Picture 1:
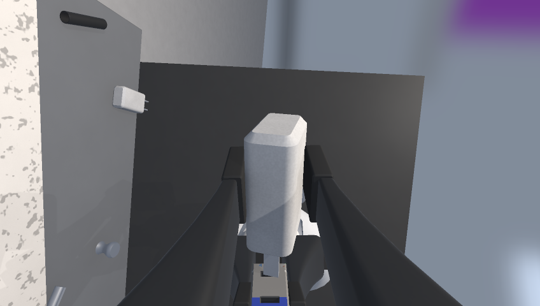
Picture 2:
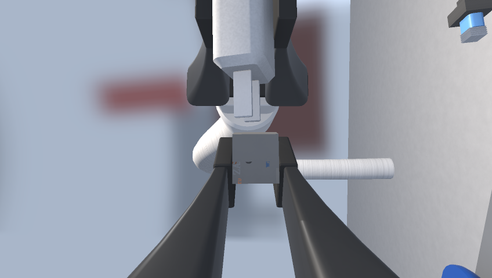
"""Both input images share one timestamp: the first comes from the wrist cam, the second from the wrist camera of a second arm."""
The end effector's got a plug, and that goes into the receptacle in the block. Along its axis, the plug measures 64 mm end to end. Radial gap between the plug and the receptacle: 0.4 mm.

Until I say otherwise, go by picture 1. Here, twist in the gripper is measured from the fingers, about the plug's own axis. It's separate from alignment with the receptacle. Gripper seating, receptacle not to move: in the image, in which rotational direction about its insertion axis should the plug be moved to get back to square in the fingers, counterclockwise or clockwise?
Counterclockwise
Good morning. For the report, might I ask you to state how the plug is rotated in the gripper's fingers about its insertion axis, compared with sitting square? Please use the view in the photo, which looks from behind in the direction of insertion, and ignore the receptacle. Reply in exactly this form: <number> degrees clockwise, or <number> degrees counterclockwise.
15 degrees clockwise
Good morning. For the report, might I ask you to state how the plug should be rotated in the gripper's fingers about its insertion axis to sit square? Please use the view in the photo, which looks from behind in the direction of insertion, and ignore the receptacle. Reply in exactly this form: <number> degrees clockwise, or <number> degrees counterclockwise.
15 degrees counterclockwise
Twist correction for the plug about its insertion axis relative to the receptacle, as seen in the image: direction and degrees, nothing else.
counterclockwise 15°
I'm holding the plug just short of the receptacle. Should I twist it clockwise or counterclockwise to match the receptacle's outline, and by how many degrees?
Counterclockwise, 15 degrees.
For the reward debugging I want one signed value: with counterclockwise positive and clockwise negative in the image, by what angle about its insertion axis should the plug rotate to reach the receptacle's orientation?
15°
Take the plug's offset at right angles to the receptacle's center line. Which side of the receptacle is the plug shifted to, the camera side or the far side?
The far side, 6.9 mm.
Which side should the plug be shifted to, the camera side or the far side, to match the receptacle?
The camera side, 6.9 mm.
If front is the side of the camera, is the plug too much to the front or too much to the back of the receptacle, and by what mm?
Too much to the back, 6.9 mm.
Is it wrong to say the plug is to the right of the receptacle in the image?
No
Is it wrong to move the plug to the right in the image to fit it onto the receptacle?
Yes
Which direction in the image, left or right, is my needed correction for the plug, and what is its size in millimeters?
Left, 2.2 mm
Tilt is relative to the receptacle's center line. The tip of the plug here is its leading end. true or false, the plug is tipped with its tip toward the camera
true
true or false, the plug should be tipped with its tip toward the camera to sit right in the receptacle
false
